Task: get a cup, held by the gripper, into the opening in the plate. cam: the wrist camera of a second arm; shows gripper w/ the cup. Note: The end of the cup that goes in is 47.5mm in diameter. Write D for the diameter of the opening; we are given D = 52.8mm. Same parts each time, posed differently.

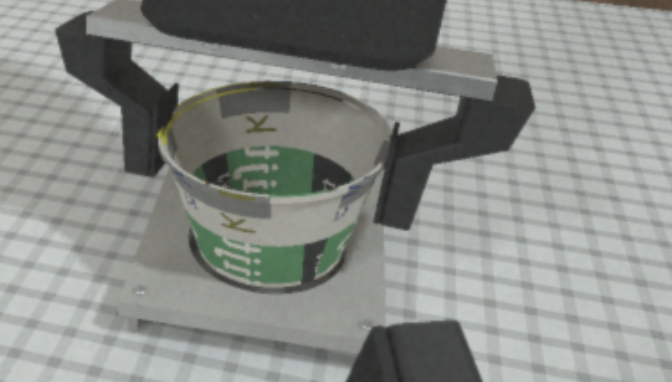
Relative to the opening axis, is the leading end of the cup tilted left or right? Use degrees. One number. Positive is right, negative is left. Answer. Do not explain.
4
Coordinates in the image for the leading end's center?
(270, 239)
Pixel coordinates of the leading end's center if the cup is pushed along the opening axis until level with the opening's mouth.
(269, 245)
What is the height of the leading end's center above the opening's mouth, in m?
0.002 m

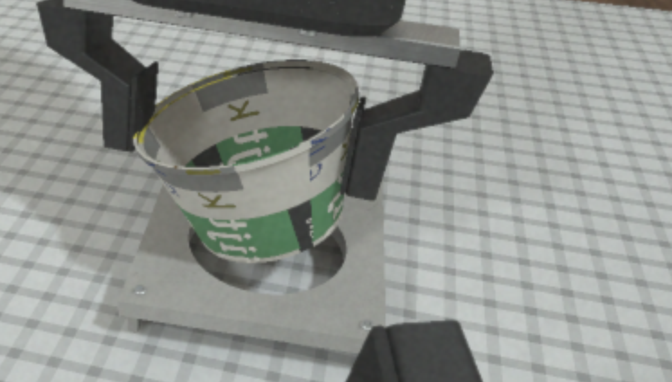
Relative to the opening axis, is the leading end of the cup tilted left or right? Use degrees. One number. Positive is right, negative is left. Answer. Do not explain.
17
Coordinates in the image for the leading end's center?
(270, 218)
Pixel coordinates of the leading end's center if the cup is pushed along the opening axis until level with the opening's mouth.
(268, 235)
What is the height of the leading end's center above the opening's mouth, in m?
0.007 m

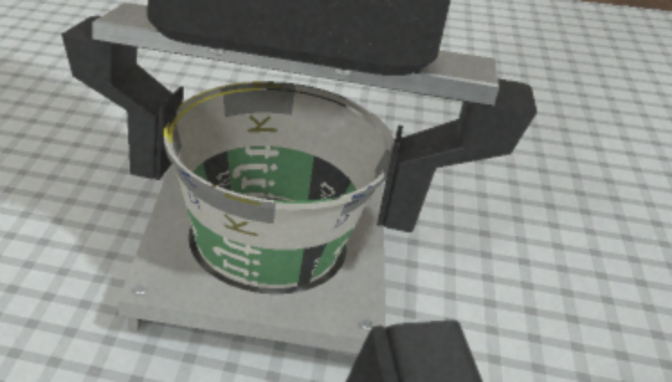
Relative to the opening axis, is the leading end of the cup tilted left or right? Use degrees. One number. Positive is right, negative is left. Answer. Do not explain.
0
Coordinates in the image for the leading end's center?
(267, 239)
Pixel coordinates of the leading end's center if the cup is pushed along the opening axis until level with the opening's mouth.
(267, 239)
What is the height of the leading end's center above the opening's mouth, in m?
0.000 m

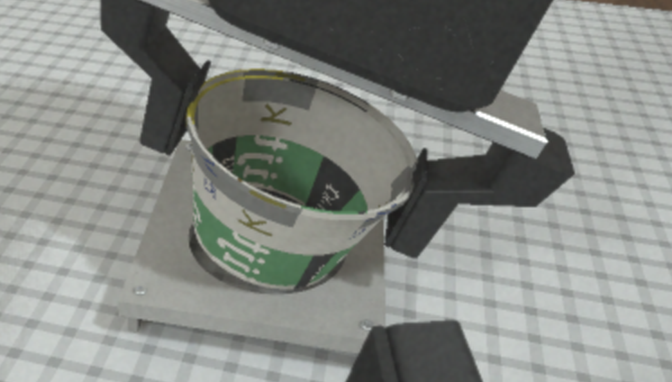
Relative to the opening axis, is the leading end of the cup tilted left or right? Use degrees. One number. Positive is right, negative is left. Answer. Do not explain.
-11
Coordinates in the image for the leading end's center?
(264, 234)
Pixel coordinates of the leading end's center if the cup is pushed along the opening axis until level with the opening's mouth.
(263, 248)
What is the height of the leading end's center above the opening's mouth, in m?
0.006 m

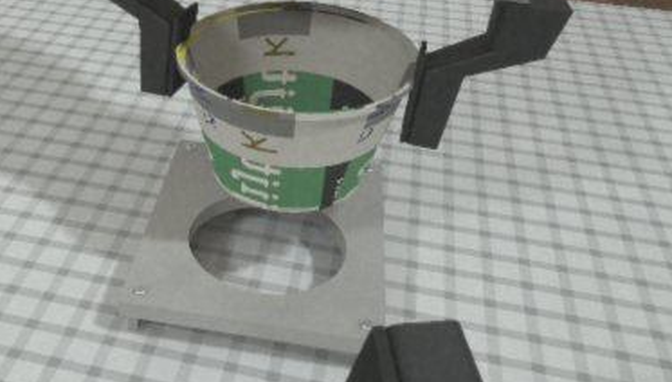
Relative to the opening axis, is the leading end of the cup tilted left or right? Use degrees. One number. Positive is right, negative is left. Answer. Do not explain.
2
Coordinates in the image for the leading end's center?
(286, 166)
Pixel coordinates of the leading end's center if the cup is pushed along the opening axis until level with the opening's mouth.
(278, 228)
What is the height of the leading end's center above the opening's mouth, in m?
0.026 m

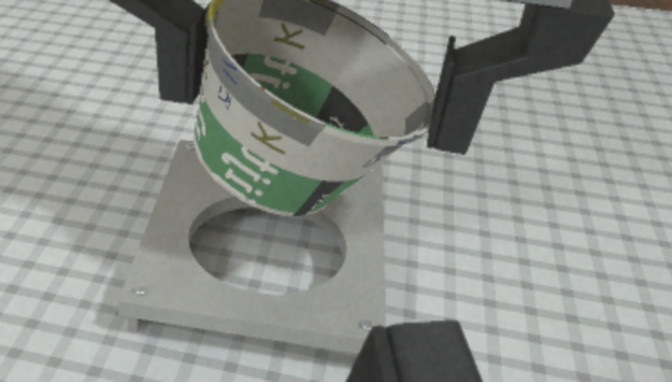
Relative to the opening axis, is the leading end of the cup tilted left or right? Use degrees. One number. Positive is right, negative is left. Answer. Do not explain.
-20
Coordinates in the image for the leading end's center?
(265, 159)
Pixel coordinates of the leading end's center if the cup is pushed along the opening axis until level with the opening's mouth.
(256, 238)
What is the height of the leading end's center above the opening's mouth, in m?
0.032 m

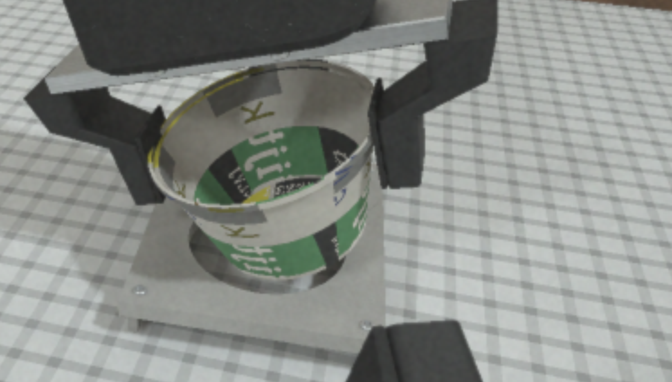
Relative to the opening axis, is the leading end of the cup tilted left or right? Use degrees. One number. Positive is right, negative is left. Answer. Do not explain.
19
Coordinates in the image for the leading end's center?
(292, 225)
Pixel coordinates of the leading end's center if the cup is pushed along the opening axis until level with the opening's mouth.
(289, 245)
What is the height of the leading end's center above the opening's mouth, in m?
0.008 m

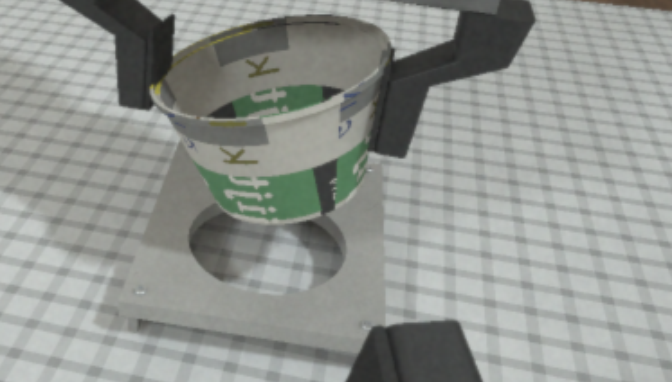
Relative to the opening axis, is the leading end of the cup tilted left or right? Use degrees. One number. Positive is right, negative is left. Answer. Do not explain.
15
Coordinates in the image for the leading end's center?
(288, 180)
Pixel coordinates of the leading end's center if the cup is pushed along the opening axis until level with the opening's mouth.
(280, 239)
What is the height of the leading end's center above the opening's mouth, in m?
0.024 m
